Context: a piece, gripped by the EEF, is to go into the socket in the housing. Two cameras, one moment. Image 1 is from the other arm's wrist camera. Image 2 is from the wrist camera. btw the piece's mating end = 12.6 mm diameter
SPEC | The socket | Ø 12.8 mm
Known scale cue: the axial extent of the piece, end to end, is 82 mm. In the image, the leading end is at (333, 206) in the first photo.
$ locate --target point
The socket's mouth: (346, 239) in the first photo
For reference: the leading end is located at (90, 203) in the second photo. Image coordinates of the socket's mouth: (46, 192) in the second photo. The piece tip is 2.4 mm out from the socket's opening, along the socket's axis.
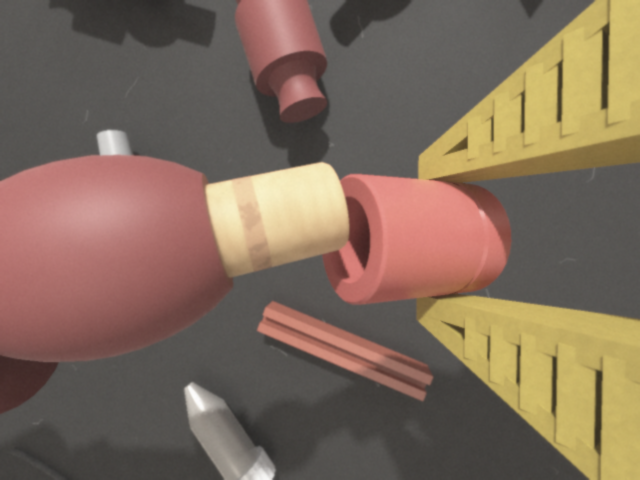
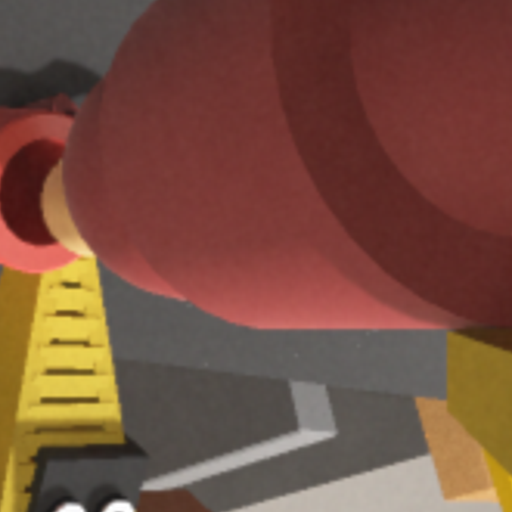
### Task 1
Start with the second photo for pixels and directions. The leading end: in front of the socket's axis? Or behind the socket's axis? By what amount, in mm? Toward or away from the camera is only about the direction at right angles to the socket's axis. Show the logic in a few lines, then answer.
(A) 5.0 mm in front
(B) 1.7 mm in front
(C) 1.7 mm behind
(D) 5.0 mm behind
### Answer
The second photo: leading end at (90, 203), socket at (46, 192)
The first photo: leading end at (333, 206), socket at (346, 239)
Let g be the gap along the axis, d the offset away from the second photo's camera, and s the offset downward in the second photo
s ≈ 0.1 mm
In the second photo it looks 5.5 mm out along the axis: 0.49 g + 0.87 d = 5.5
In the first photo it looks 1.8 mm out along the axis: 0.87 g - 0.04 d - 0.48 s = 1.8
Solving: g = 2.4 mm, d = 5.0 mm
Answer: D
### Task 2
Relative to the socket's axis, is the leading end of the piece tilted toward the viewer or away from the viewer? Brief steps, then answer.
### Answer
Leading end at (90, 203)
50 mm back along its center line: (322, 123)
If it were straight, that would be at (431, 279)
The difference has a component of 111.0 px toward the viewer
At about 9.37 px/mm, that's 111.0 / 9.37 = 11.8 mm
Its rear end leans asin(11.8 / 50) = 14° that way, so its leading end points away from the viewer
Answer: Away
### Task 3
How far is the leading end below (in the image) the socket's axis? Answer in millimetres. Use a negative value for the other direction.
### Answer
+0.1
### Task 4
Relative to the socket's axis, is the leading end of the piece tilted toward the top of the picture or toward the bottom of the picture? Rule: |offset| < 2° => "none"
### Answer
Down
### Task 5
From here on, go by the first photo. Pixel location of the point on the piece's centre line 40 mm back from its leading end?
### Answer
(15, 277)
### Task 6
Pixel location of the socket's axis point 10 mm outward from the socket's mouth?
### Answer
(282, 240)
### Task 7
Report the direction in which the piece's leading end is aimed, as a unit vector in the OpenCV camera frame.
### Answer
[0.95, -0.23, 0.20]
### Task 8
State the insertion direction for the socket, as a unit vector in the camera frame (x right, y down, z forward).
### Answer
[0.91, -0.01, 0.41]
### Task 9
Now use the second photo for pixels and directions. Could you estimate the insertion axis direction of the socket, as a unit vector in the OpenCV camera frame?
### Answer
[-0.54, 0.00, 0.84]
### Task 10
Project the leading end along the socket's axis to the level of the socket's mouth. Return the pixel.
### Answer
(80, 200)
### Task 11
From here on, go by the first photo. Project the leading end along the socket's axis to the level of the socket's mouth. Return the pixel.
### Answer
(348, 206)
